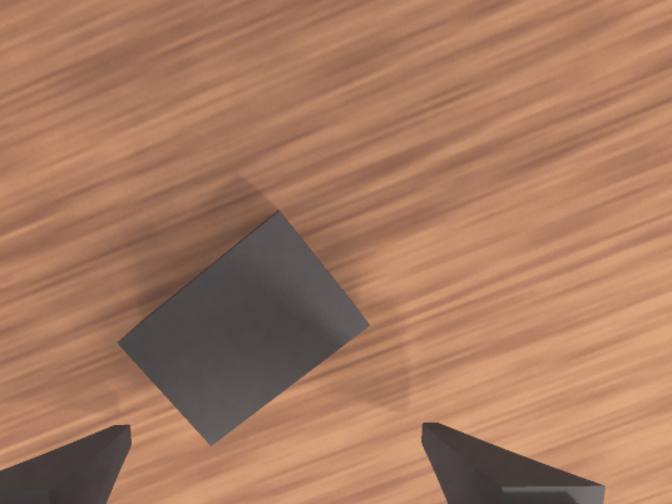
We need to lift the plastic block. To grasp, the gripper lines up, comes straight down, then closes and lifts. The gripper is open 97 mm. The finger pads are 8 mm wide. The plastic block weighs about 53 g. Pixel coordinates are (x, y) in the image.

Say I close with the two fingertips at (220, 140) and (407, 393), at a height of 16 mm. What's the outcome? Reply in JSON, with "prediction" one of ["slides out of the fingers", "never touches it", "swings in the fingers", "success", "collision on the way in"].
{"prediction": "success"}
